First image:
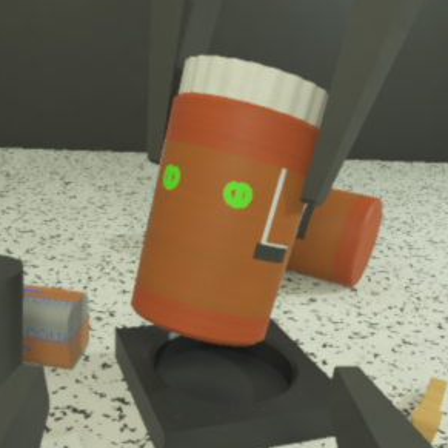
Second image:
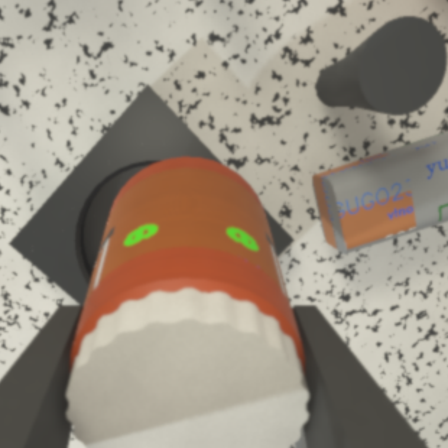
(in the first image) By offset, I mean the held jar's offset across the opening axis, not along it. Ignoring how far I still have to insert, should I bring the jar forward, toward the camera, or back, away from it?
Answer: I should bring it back.
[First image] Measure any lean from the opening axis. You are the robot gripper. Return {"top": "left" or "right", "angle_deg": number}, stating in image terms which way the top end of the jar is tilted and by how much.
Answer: {"top": "right", "angle_deg": 9}
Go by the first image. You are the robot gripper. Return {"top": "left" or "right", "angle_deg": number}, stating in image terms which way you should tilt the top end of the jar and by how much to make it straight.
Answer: {"top": "left", "angle_deg": 9}
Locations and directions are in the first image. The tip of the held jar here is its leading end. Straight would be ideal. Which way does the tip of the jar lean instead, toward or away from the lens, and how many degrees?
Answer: Toward the lens, 14°
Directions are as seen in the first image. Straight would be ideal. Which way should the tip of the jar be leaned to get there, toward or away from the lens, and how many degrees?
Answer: Away from the lens, 14°
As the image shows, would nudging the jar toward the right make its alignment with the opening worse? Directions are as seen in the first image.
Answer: No
